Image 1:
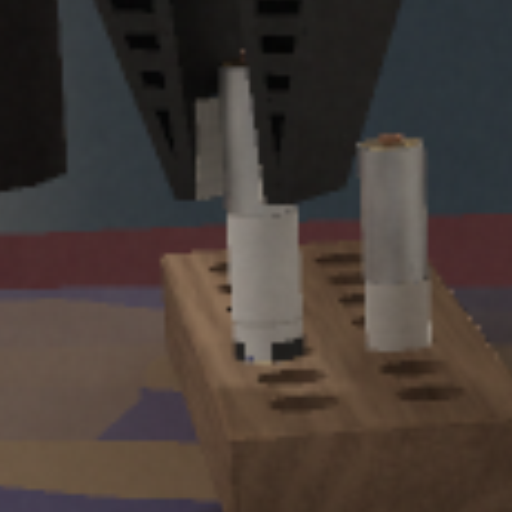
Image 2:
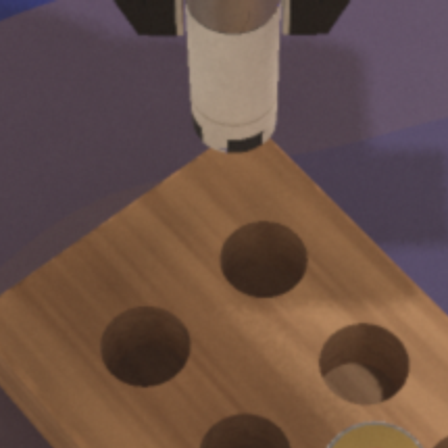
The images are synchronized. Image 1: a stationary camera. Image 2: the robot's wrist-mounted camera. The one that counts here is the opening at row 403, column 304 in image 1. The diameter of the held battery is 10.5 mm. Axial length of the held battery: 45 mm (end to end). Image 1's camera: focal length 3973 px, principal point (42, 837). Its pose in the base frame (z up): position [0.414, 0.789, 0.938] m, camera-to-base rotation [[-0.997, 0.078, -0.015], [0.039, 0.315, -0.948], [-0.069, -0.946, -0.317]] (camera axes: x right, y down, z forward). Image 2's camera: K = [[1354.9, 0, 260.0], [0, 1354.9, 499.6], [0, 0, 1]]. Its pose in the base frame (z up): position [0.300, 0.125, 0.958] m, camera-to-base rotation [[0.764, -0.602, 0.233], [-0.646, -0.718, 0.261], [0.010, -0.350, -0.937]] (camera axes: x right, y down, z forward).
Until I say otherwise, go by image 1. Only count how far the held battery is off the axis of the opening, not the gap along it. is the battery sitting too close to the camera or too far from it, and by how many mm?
too close to the camera, 13.5 mm

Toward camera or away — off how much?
13.5 mm toward the camera.

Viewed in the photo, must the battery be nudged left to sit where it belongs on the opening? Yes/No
No

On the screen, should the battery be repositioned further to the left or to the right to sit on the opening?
It should be repositioned further to the right.

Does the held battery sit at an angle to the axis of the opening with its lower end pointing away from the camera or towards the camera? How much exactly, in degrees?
0 degrees
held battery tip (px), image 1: (269, 357)
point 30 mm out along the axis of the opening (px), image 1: (294, 208)
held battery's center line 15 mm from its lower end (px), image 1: (264, 257)
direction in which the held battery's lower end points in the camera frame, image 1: [0.07, 0.94, 0.32]
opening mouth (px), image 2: (263, 259)
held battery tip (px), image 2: (234, 120)
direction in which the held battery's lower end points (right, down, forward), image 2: [-0.01, 0.36, 0.93]
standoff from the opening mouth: 10.2 mm
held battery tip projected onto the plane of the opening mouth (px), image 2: (234, 167)
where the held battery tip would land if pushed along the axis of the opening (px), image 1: (273, 424)
